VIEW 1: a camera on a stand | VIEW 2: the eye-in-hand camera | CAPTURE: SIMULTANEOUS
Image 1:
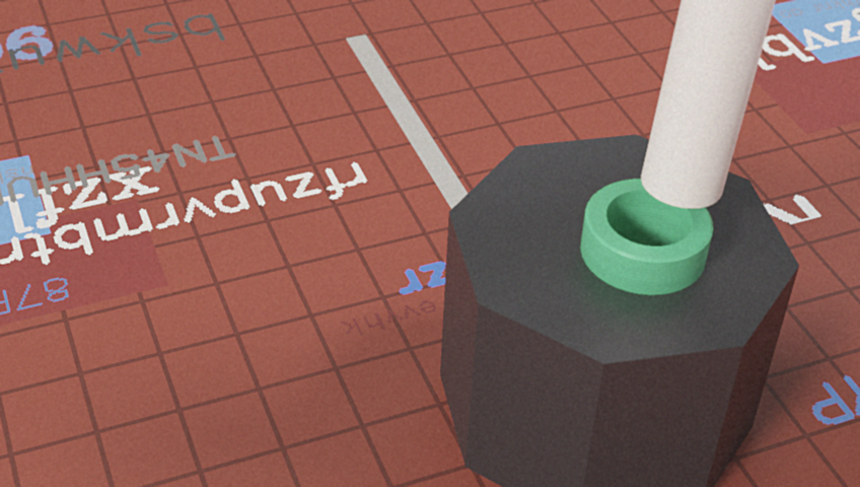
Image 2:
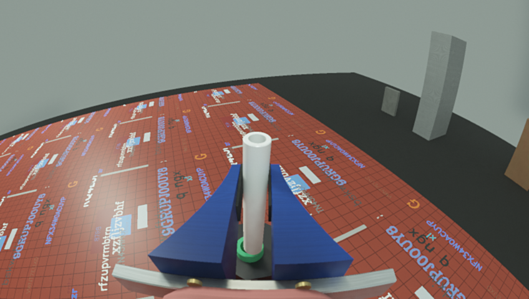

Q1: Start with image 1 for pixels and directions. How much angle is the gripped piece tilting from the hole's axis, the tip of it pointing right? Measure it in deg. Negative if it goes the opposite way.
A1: -2
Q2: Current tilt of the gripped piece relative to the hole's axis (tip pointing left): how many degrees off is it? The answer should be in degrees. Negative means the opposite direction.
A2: +2
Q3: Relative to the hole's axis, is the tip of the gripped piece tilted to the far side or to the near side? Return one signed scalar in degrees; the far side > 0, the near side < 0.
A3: -4
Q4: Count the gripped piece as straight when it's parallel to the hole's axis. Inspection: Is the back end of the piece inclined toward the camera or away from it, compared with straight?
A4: The back end is inclined 4° away from the camera.
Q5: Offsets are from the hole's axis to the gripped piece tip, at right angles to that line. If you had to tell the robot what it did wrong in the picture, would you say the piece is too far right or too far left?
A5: I'd say it's too far right.
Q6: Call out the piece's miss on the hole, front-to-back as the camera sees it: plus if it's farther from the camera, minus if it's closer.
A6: +4 mm
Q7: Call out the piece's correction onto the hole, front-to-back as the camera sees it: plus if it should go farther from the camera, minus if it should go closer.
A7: -4 mm
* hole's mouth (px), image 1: (649, 217)
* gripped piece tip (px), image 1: (681, 183)
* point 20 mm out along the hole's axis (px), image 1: (667, 118)
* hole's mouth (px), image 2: (249, 245)
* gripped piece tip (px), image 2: (252, 247)
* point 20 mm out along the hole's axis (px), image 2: (248, 228)
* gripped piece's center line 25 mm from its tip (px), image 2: (253, 226)
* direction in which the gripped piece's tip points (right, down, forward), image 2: [-0.06, 0.83, 0.55]
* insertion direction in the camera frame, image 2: [0.00, 0.86, 0.50]
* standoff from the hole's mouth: 5 mm
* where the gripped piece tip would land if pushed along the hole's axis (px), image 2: (253, 251)
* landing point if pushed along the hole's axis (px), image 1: (676, 207)
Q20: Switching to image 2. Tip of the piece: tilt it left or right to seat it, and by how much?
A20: Right by 3°
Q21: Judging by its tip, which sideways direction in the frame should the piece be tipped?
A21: Right
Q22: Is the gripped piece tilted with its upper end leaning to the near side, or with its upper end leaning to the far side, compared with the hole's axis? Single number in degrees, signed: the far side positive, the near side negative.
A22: -3
